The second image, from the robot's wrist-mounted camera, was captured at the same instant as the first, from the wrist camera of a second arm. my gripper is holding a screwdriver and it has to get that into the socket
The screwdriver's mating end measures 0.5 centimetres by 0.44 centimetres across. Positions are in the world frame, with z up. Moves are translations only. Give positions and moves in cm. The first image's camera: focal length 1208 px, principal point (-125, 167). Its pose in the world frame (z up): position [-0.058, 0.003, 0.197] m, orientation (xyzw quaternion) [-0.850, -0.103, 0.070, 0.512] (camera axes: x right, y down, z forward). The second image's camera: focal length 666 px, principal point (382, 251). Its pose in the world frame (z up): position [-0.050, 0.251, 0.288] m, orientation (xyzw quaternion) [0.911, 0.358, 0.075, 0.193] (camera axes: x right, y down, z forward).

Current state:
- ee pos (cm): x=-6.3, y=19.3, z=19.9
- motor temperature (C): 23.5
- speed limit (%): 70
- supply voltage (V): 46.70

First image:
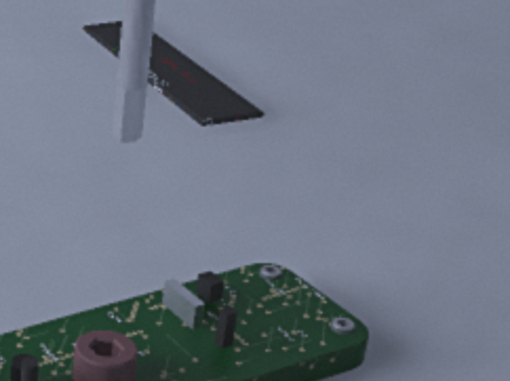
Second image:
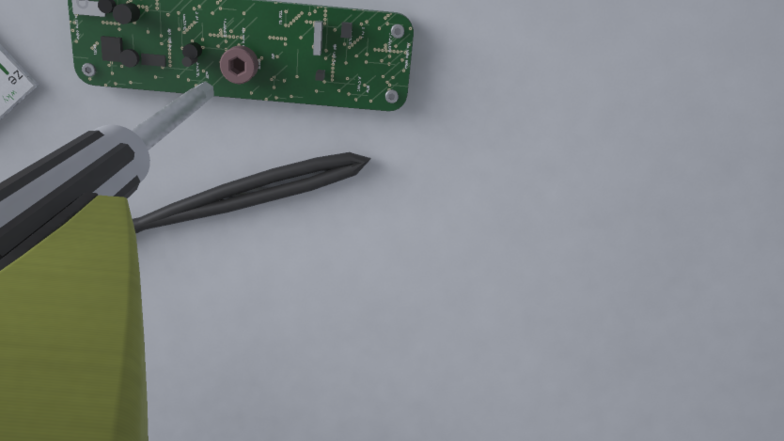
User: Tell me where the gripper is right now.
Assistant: x=-6.3, y=19.3, z=19.9
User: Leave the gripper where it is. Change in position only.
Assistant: x=0.0, y=0.0, z=0.0
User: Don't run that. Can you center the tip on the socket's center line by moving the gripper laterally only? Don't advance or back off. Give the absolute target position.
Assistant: x=-6.3, y=19.3, z=19.9
